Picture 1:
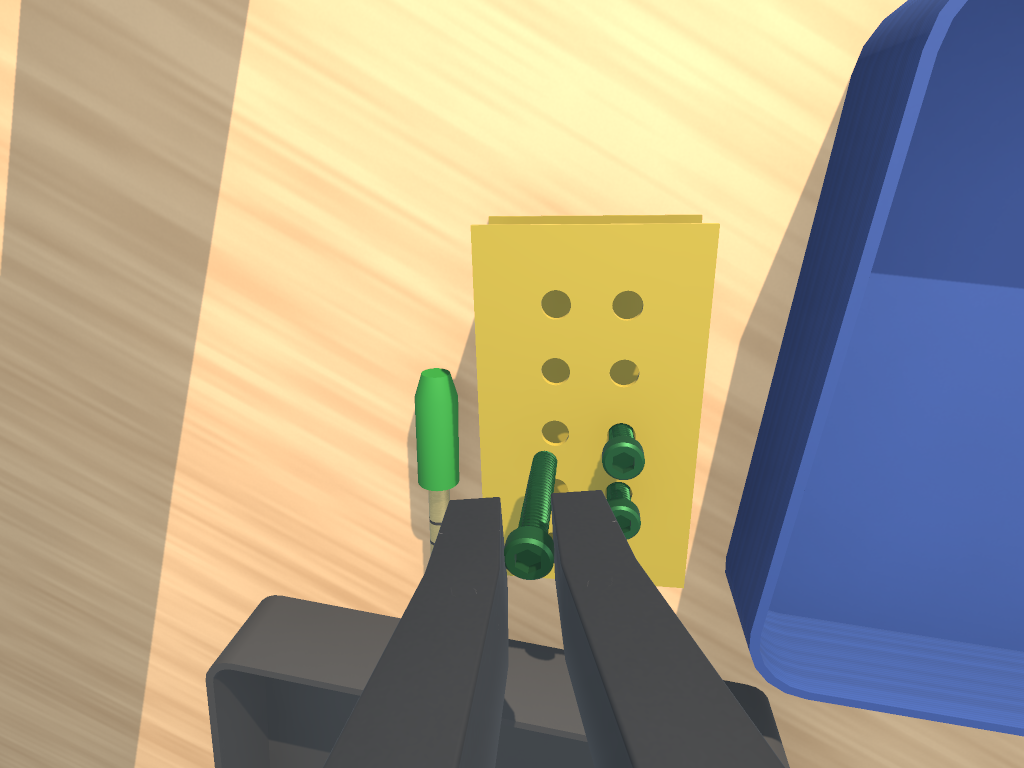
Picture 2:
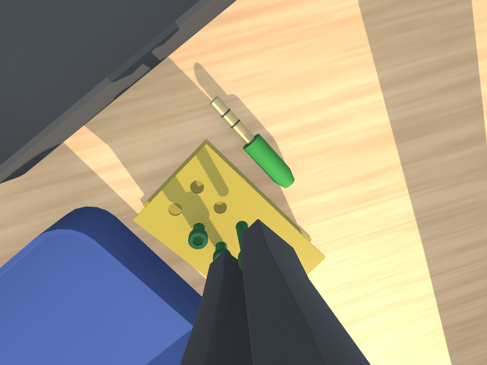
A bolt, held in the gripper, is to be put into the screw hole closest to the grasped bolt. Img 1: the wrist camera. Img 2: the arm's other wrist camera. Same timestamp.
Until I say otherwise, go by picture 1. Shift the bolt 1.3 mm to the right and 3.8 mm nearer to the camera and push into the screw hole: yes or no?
Yes. It's already straight, so go ahead.
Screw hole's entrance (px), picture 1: [555, 433]
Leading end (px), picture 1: [545, 461]
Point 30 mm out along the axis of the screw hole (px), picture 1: [544, 498]
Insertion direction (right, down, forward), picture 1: [0.13, -0.35, 0.93]
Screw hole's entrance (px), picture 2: [242, 226]
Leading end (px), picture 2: [241, 226]
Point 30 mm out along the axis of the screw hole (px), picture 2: [250, 255]
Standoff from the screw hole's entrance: 7.9 mm
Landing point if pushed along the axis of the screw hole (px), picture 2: [239, 220]
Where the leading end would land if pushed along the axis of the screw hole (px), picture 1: [547, 446]
